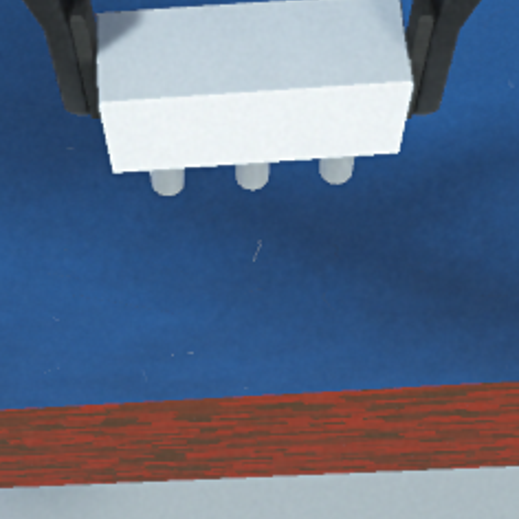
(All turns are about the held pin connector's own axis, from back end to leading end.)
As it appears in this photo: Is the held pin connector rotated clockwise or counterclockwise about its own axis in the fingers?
counterclockwise

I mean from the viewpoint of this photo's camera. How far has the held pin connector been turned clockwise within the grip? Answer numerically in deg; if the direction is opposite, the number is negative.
-5
